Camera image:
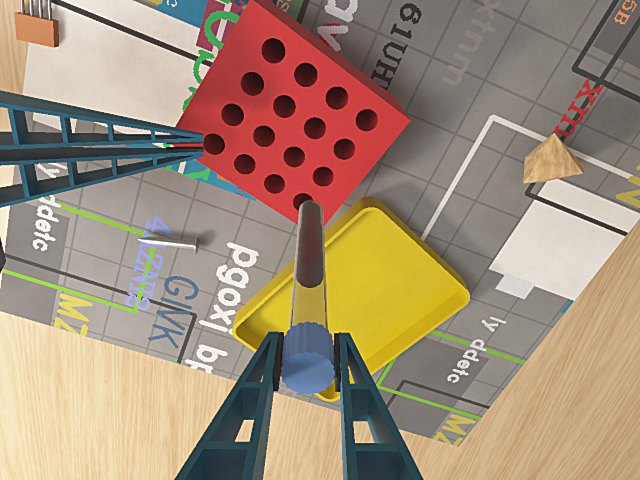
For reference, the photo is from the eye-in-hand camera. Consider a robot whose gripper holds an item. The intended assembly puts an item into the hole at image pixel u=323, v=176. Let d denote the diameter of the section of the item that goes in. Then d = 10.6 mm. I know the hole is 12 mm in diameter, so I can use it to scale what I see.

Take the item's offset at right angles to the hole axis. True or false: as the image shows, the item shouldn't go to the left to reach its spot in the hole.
True

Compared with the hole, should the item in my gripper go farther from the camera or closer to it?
It should go farther from the camera.

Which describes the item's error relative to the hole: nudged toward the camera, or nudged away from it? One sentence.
It's nudged toward the camera.

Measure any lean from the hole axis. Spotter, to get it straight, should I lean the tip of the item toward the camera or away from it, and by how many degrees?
Toward the camera, 3°
